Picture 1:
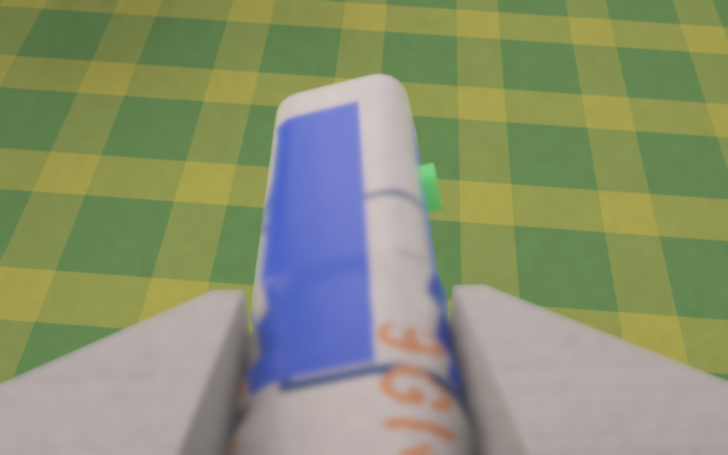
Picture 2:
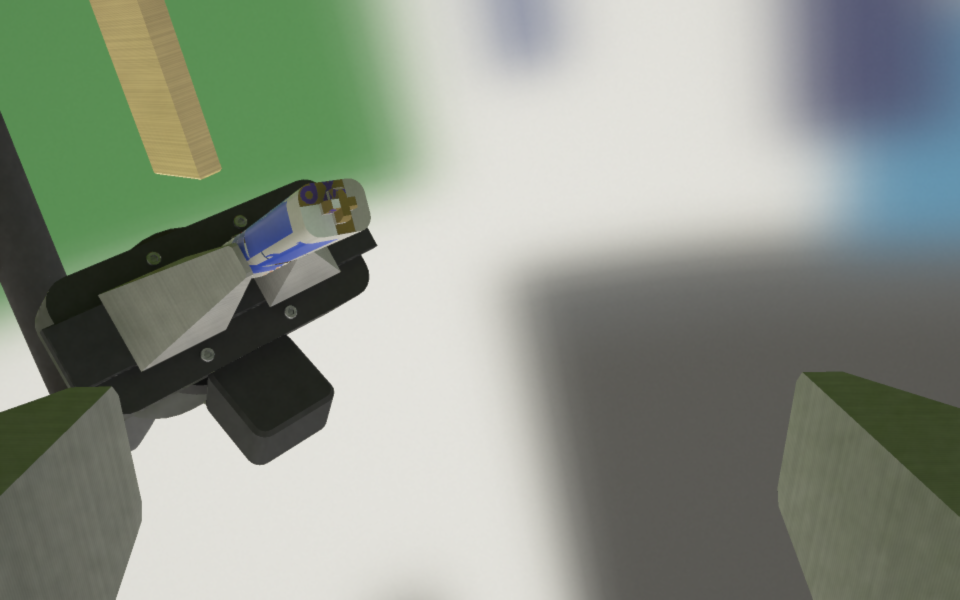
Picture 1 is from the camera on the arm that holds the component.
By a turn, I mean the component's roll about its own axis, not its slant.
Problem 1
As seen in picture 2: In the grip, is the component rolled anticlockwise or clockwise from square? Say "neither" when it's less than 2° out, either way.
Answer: clockwise
